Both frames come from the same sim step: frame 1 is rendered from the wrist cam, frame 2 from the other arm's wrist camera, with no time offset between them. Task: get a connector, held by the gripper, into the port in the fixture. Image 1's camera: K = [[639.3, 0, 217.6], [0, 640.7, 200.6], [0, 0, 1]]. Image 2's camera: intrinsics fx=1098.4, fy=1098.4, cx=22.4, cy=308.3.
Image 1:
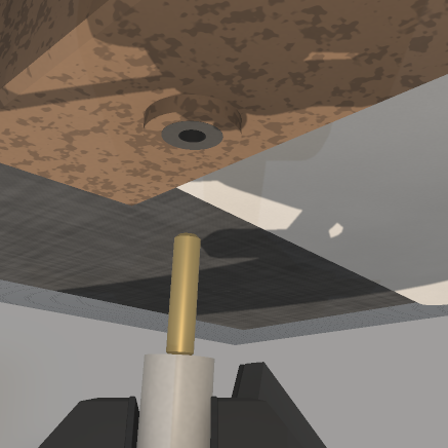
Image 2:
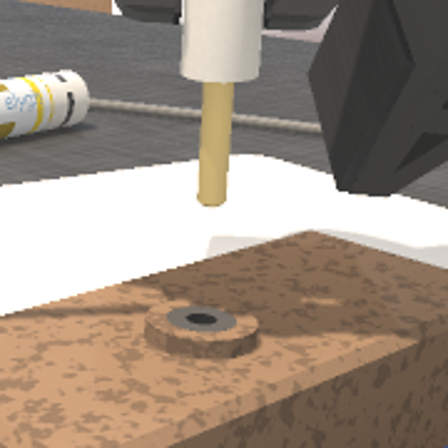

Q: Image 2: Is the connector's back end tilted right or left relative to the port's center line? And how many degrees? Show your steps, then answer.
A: Tip at [211, 204]
20 mm back along its center line: [220, 58]
If it were straight, that would be at [223, 56]
The difference has a component of 3.4 px left
At about 7.77 px/mm, that's 3.4 / 7.77 = 0.4 mm
Its back end leans asin(0.4 / 20) = 1° that way, so its tip points right
Answer: 1° left
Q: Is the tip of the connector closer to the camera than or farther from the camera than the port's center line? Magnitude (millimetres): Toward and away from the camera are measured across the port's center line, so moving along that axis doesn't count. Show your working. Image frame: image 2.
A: Image 2: tip at [211, 204], port at [201, 319]
Image 1: tip at [187, 235], port at [192, 135]
Let g be the gap along the axis, d the offset away from image 2's camera, and s the offset to the right in image 2
s ≈ 0.0 mm
In image 2 it looks 15.9 mm out along the axis: 0.93 g + 0.36 d = 15.9
In image 1 it looks 15.0 mm out along the axis: 0.89 g - 0.46 d = 15.0
Solving: g = 17.0 mm, d = 0.3 mm
Answer: 0.3 mm farther
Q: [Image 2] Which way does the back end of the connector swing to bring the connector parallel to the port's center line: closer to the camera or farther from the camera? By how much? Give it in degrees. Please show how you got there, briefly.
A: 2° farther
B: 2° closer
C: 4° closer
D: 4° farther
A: If it were straight, the connector would be seen about 75° from end-on
It's seen about 71° from end-on
Its back end leans 75 - 71 = 4° closer to the camera, so its tip points farther from the camera
Answer: D
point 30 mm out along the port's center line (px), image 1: [183, 321]
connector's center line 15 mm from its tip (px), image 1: [181, 335]
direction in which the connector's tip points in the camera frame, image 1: [0.05, -0.95, 0.30]
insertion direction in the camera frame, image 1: [0.03, -0.93, 0.37]
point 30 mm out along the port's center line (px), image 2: [219, 109]
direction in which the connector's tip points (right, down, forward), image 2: [0.01, 0.91, 0.42]
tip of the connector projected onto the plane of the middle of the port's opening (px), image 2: [201, 318]
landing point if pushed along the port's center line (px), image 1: [192, 135]
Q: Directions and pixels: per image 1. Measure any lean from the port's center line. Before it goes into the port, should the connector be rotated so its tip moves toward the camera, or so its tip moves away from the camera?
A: It should be rotated so its tip moves away from the camera.
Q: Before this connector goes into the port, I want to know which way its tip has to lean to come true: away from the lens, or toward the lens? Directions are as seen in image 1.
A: Away from the lens
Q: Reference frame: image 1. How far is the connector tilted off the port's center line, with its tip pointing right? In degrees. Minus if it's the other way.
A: 1
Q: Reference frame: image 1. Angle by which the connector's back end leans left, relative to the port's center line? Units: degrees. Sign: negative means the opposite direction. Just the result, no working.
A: 1
